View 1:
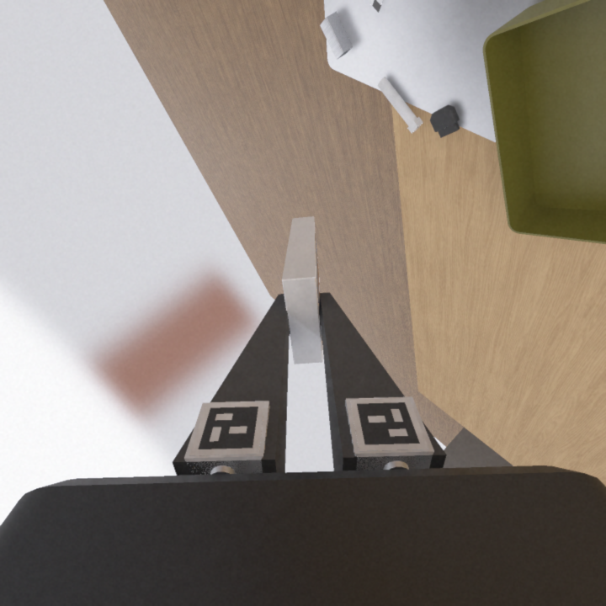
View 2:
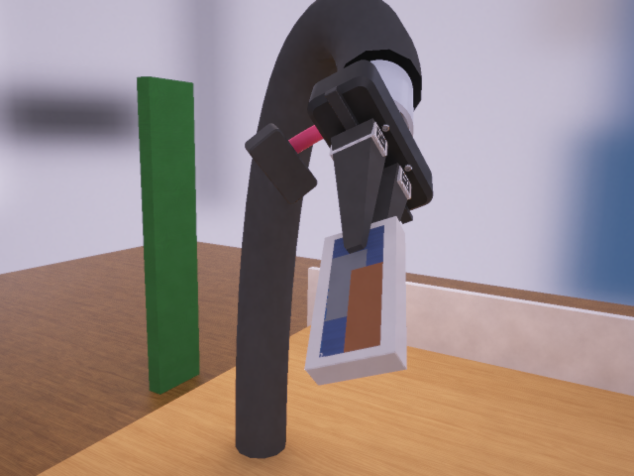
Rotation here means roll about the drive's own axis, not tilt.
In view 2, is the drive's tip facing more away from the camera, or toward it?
Toward

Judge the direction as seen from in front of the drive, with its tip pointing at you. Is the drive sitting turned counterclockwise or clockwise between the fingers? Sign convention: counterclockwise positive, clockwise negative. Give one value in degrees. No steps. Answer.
-4
